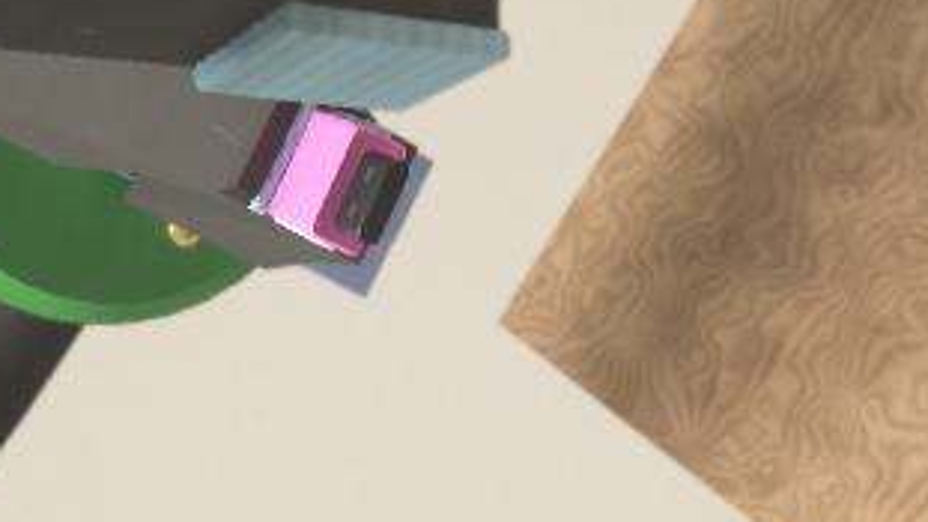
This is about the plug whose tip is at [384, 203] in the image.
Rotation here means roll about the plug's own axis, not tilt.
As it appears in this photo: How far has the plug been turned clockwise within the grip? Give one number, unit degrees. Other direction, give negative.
-2
